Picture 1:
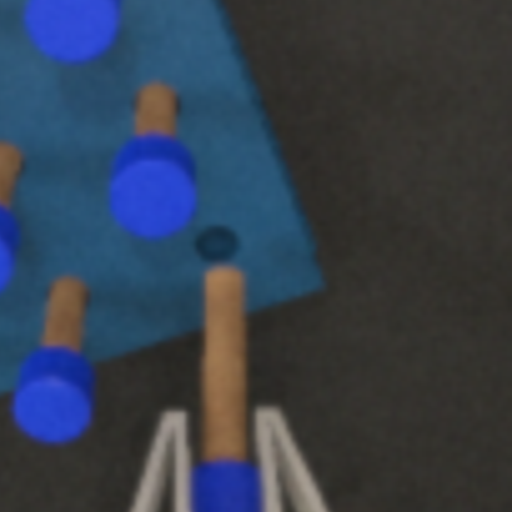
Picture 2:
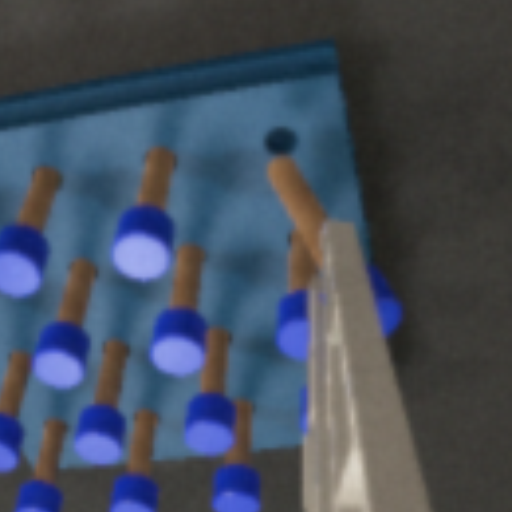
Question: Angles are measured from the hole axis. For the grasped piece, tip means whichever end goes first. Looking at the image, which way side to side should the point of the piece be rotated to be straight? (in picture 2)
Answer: Right
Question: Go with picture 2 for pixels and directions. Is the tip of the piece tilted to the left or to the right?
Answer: The tip is tilted to the left.
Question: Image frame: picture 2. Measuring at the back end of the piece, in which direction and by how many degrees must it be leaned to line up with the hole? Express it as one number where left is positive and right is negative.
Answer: +21.3°
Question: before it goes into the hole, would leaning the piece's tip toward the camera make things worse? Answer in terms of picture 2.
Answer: yes
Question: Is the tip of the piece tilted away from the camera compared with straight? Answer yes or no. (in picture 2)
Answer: no
